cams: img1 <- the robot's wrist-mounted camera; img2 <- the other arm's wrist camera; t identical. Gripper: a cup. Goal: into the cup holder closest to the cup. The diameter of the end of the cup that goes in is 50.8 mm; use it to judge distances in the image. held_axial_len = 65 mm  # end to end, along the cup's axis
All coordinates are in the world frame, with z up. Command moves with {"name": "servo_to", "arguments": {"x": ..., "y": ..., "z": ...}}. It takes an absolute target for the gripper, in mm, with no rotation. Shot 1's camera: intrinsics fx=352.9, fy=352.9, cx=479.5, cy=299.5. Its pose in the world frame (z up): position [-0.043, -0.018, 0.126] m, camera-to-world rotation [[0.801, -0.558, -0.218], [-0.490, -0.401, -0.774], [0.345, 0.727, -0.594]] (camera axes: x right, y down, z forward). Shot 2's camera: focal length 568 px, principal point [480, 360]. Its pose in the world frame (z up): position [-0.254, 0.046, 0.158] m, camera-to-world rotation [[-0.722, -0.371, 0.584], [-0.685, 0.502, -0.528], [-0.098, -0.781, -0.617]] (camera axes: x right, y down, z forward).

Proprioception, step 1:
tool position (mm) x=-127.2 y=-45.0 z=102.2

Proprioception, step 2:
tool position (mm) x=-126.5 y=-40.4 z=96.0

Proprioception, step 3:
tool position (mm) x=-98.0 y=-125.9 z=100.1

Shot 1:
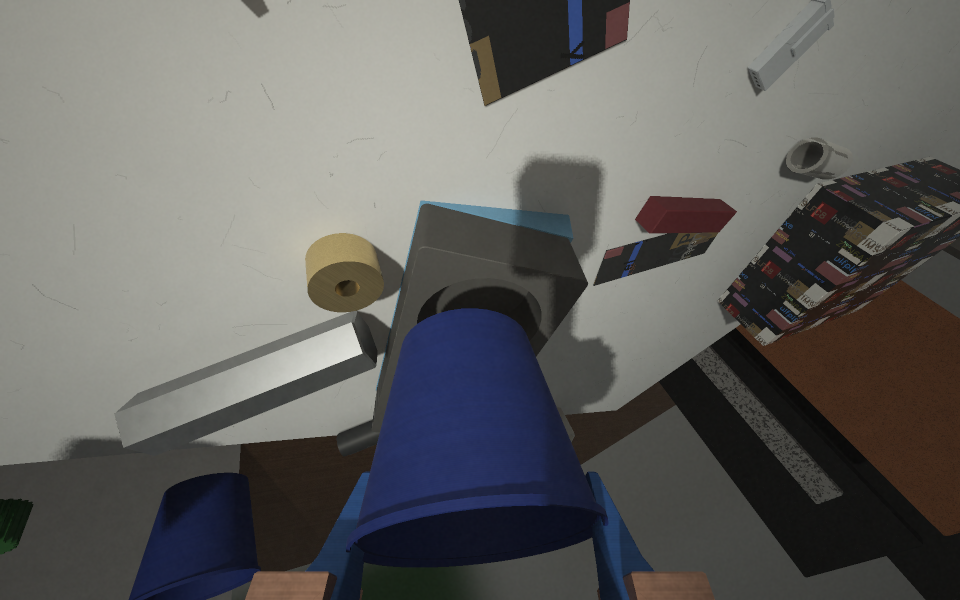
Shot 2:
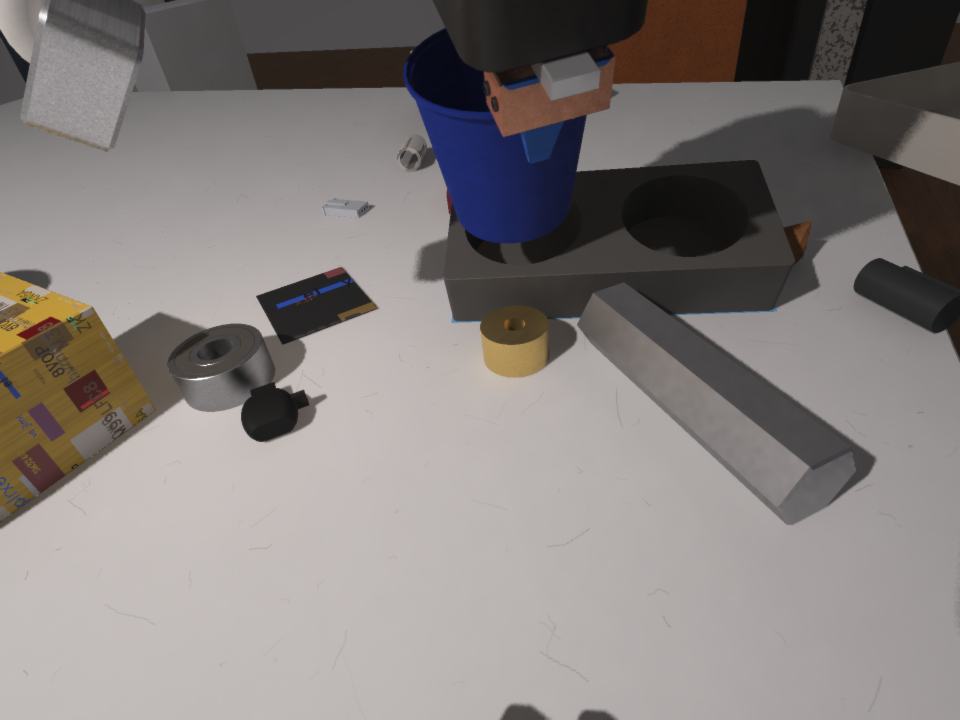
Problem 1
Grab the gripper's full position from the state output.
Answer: x=-98.0 y=-125.9 z=100.1
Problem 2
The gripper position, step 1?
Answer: x=-127.2 y=-45.0 z=102.2
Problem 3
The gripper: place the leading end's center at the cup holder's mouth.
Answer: {"name": "servo_to", "arguments": {"x": -92.0, "y": -138.8, "z": 84.4}}
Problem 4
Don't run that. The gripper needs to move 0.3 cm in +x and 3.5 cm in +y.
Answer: {"name": "servo_to", "arguments": {"x": -95.0, "y": -90.9, "z": 100.1}}
